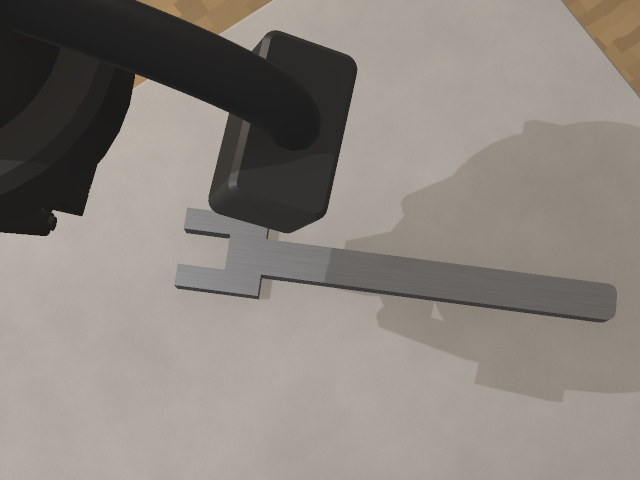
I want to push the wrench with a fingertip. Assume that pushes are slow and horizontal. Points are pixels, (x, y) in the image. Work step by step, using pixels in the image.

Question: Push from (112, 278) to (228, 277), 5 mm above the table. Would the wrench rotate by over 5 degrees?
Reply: Center of mass: (376, 273)
Looking along the push, its line passes 2 mm right of the center of mass.
That leaves almost no lever to turn it.
Answer: No
